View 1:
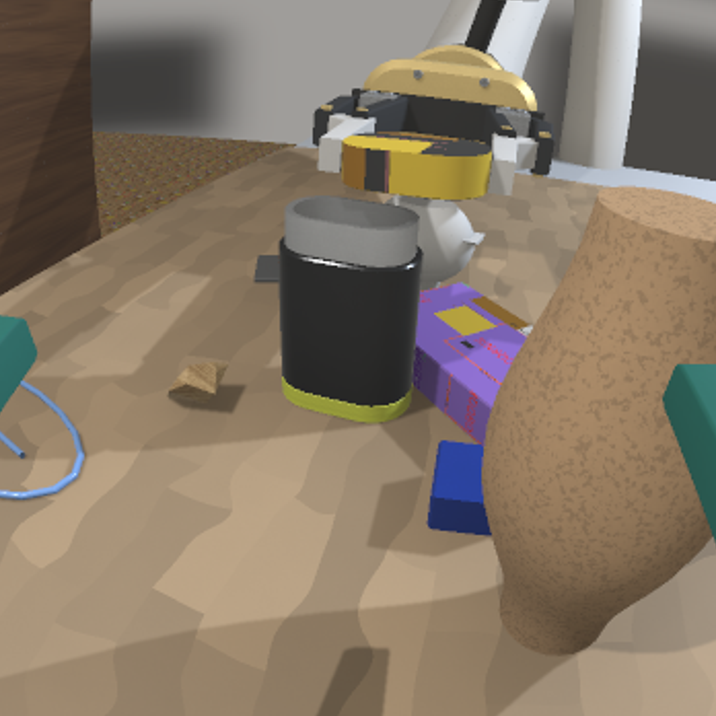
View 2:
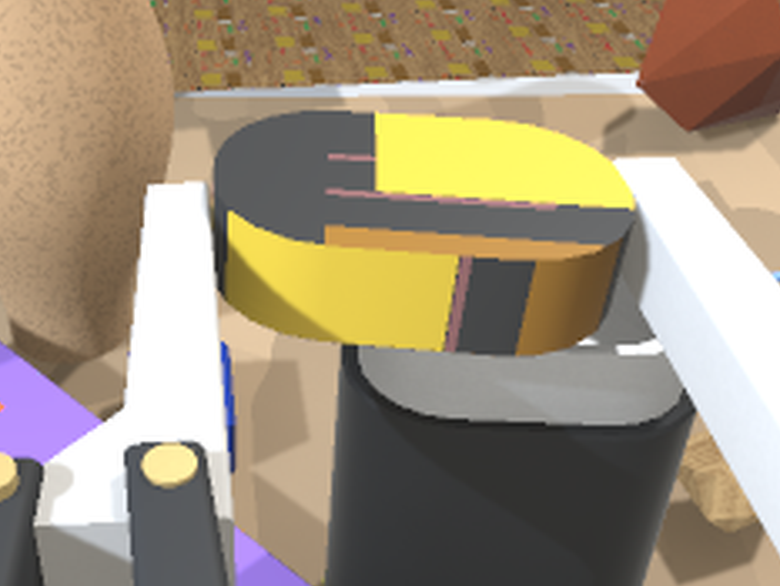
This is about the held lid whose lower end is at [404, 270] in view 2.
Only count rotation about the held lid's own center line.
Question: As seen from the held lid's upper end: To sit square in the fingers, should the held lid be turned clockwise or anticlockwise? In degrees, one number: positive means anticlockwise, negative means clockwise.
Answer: 8.4
